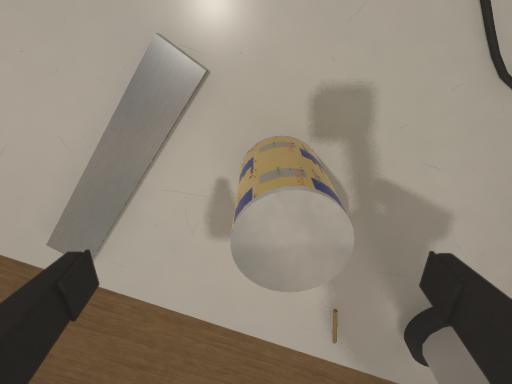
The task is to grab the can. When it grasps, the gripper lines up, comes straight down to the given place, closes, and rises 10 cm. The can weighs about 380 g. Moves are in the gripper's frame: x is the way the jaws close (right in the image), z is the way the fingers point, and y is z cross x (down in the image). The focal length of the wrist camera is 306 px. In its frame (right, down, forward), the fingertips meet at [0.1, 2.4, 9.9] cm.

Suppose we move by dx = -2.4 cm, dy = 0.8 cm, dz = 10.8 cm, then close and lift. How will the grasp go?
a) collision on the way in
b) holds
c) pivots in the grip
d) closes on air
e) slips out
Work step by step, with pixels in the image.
Open fingertips: [141, 168] and [303, 169]
Their height above the table: 7.5 cm
Way in: a finger hits the can at [312, 203].
Answer: a
